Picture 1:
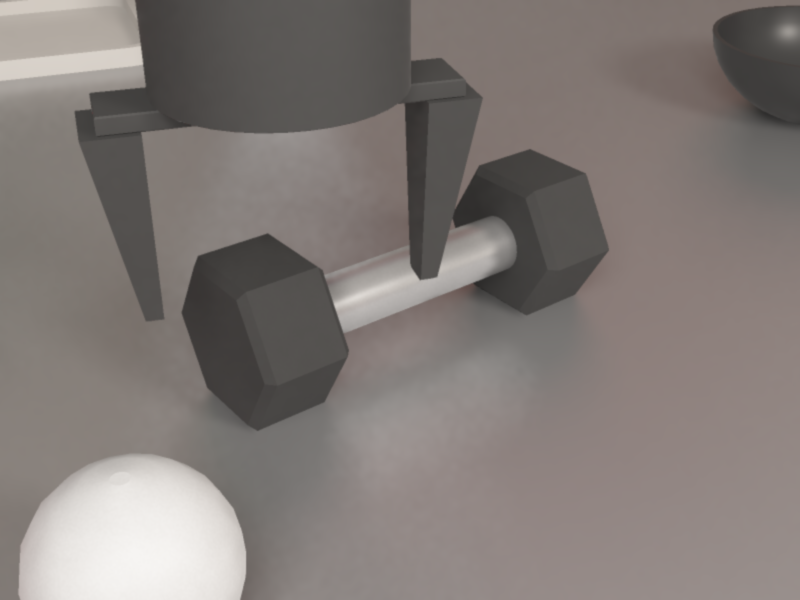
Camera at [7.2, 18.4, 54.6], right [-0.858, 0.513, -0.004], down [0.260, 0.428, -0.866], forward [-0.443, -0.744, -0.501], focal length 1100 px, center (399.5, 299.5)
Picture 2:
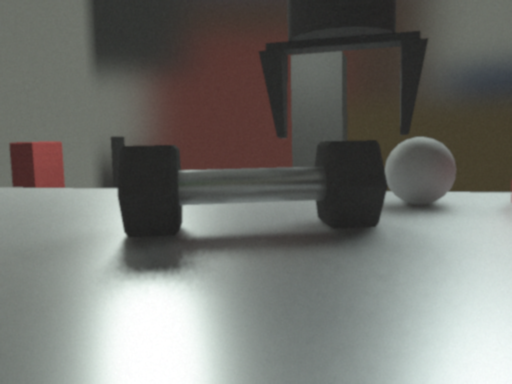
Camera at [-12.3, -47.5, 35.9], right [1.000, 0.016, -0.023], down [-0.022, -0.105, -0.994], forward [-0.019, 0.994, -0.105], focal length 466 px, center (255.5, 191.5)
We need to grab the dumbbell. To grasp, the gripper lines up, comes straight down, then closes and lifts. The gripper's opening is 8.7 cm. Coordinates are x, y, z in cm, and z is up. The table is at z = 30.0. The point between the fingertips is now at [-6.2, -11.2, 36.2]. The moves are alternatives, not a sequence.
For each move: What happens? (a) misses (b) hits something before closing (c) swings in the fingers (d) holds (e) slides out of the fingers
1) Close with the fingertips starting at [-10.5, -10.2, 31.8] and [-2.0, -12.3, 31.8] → e
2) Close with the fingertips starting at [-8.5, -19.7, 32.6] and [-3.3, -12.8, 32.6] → e
